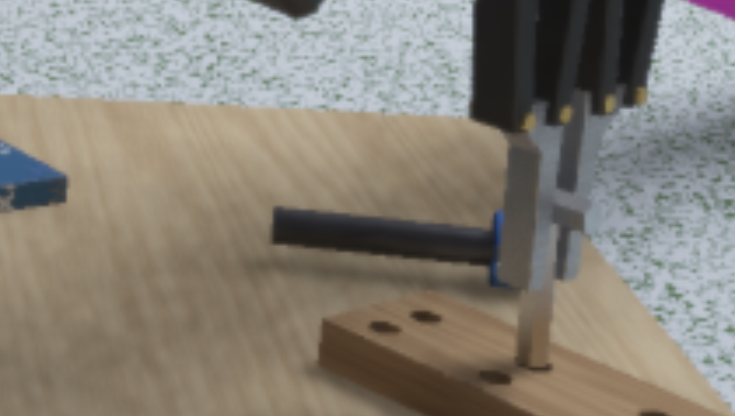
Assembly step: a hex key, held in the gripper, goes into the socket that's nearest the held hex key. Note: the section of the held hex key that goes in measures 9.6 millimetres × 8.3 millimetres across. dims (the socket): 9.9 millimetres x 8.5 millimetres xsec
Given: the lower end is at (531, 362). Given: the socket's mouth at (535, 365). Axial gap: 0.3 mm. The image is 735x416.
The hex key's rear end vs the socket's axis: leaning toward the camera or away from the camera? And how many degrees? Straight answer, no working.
1 degree toward
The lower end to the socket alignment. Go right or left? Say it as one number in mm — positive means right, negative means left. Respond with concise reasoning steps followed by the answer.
Lower end at (531, 362), socket at (535, 365)
Gap along the axis ≈ 0.3 mm
Pushed straight in, it lands at (531, 363)
Its miss has a component of 4.4 px left
Scale that way ≈ 3.9 px/mm
Offset = 4.4 / 3.9 = 1.1 mm
So: +1.1
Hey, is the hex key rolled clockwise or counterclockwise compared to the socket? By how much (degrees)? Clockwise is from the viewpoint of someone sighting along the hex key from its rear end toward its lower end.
Can't tell exactly from this view: somewhere between 22 degrees clockwise and 22 degrees counterclockwise. A closer look or another angle would help.
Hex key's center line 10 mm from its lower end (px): (534, 326)
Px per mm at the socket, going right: 3.9
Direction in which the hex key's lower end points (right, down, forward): [-0.05, 0.98, 0.19]
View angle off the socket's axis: 69 degrees
